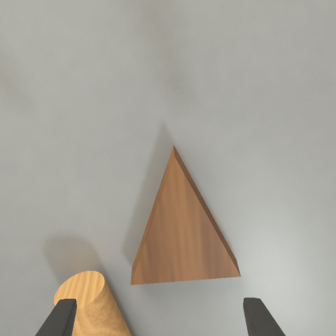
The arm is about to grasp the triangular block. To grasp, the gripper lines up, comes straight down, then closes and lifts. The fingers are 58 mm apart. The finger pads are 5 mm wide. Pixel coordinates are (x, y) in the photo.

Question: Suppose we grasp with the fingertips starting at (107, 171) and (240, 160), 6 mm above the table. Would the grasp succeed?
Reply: Yes
